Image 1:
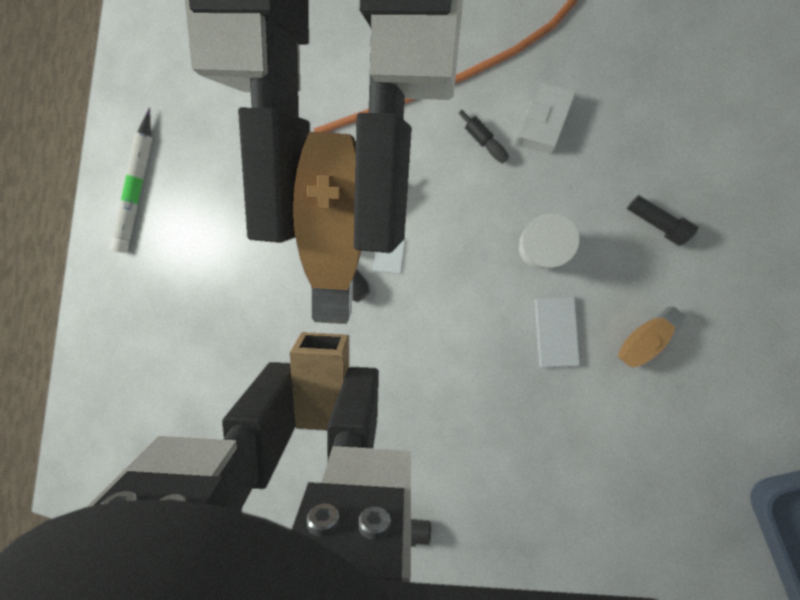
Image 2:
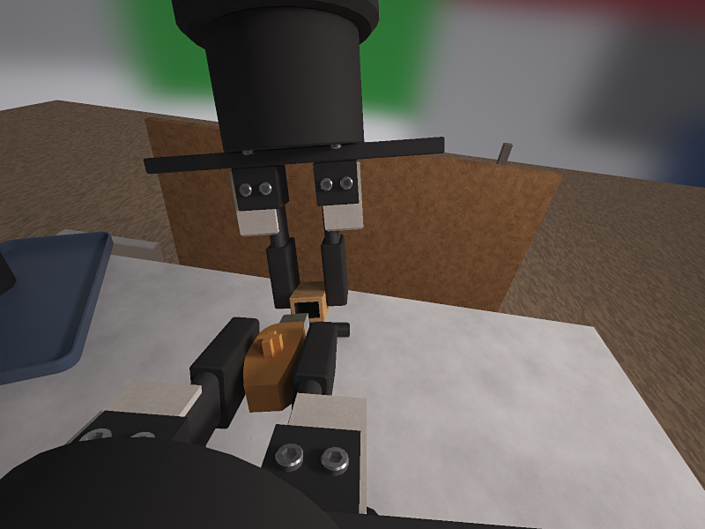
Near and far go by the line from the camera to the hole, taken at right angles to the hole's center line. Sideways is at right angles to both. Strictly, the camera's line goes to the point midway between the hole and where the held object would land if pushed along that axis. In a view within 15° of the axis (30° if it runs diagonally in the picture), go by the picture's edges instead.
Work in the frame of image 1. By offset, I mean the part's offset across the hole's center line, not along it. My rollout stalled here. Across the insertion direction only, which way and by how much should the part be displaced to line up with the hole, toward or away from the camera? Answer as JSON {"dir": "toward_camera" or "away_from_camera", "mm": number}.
{"dir": "toward_camera", "mm": 1}
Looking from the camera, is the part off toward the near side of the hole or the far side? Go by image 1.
Far side
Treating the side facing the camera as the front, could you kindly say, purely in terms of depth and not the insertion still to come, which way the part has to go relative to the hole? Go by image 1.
Toward the front
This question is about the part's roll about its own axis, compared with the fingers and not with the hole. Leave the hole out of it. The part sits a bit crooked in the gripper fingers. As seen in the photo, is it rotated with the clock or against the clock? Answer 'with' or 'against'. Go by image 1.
against
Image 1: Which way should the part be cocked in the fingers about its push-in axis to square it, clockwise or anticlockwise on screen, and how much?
clockwise, 8.8°
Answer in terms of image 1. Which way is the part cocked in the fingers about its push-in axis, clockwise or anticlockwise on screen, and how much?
anticlockwise, 8.8°
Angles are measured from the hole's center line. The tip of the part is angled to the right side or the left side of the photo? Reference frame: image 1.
It is angled to the left side.
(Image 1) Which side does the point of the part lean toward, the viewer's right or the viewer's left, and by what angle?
The viewer's left, 2.0°
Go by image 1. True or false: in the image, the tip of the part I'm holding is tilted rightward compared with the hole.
False
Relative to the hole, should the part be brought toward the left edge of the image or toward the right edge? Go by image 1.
It should be brought toward the left edge.
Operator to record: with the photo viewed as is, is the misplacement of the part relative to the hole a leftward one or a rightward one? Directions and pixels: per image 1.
Rightward
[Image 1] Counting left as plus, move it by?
3 mm
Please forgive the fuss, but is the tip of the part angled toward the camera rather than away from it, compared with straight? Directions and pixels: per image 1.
Yes
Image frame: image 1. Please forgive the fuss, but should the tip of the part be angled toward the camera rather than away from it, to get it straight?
No
